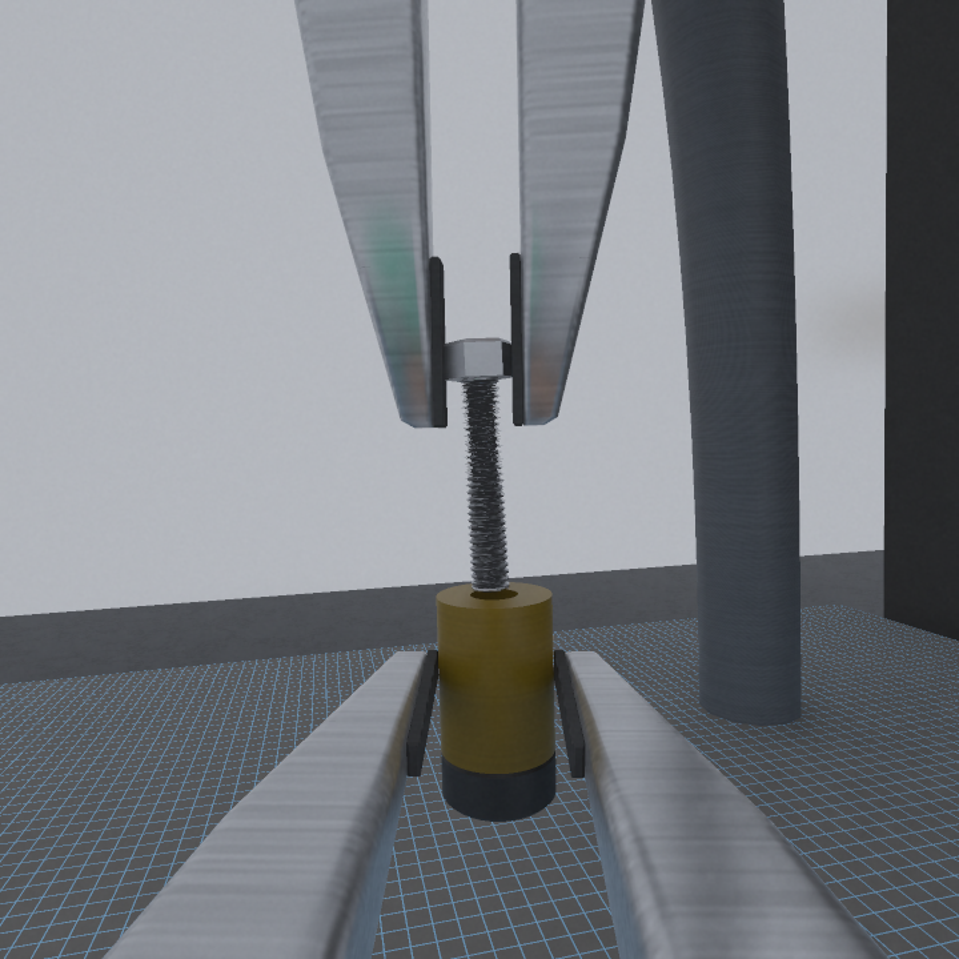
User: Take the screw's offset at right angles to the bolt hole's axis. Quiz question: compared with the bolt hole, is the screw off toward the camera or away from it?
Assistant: Away from it

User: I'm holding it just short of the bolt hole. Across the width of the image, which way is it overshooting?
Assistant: To the left.
